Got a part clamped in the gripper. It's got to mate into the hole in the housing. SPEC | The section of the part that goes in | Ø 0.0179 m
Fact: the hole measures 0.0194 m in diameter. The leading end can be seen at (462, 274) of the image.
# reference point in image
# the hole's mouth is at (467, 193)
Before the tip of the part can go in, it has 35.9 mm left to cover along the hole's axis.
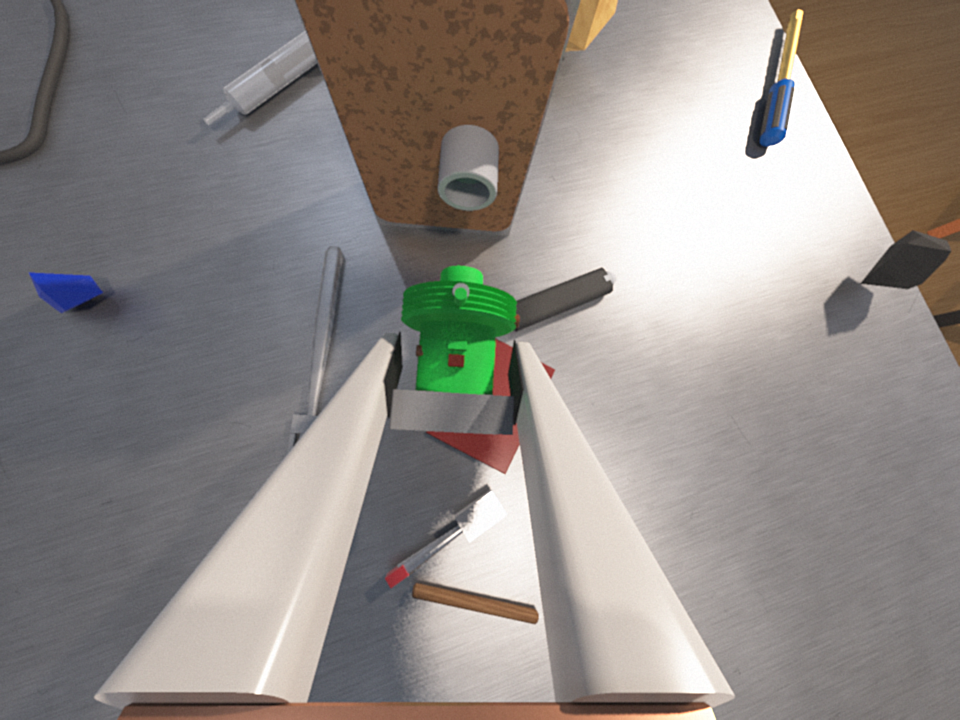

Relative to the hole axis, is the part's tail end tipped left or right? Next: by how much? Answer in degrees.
0 degrees
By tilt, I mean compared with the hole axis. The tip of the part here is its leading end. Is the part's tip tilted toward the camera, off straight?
Yes.
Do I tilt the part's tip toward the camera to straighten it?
No.
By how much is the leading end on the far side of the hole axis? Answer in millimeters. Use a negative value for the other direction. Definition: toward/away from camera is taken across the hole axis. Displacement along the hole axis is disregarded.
3
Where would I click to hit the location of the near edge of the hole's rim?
(468, 177)
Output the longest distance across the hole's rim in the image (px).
45 px
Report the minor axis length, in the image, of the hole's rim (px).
29 px
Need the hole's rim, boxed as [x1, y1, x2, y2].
[444, 177, 489, 207]
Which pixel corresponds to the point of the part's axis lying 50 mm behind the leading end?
(454, 393)
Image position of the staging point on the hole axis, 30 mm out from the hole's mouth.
(463, 258)
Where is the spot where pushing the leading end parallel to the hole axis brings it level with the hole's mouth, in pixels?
(466, 197)
